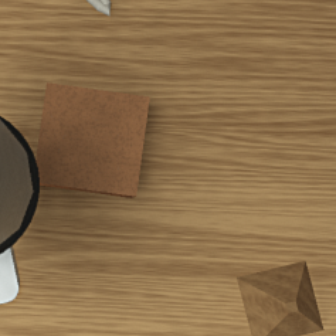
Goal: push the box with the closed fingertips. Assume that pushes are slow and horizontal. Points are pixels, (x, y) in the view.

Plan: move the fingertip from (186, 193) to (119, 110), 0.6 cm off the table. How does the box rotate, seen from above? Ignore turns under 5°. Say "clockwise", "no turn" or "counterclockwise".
counterclockwise
